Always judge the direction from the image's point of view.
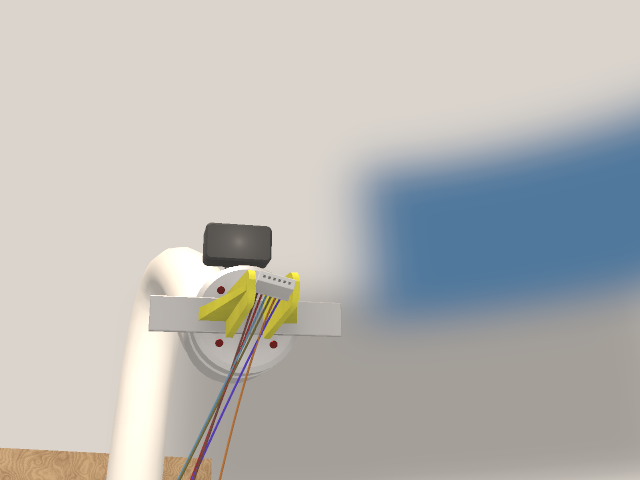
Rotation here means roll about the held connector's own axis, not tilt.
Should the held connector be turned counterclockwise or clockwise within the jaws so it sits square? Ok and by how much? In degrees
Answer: counterclockwise, 14 degrees
